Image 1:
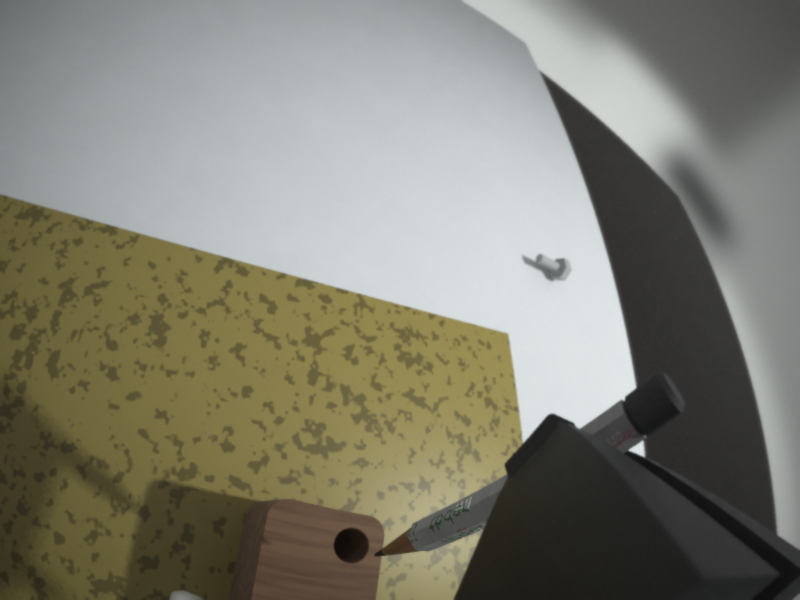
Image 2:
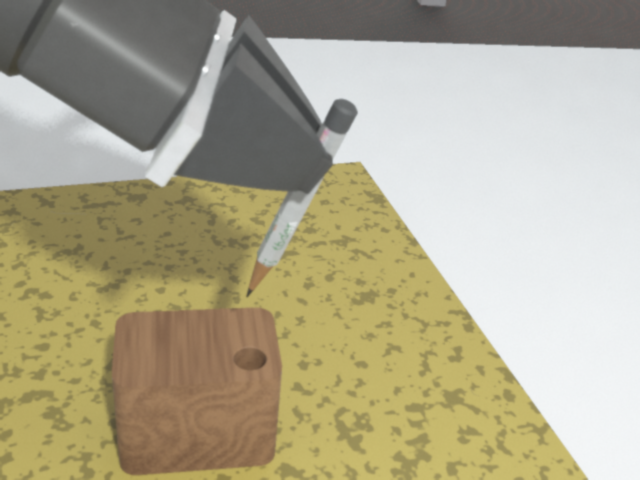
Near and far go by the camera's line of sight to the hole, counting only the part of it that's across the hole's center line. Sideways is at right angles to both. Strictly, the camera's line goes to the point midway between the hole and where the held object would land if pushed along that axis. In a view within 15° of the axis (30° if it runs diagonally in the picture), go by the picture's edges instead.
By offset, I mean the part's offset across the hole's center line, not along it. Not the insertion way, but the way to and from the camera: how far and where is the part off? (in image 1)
4 mm too close to the camera

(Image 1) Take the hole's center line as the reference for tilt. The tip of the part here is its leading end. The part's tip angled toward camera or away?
toward

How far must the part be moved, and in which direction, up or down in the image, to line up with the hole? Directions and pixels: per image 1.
2 mm up

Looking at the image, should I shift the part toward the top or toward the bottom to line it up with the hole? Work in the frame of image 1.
Shift it toward the top of the image.

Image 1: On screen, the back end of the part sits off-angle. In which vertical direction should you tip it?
Down

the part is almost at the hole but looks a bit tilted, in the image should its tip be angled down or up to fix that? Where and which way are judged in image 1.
its tip should be angled up.
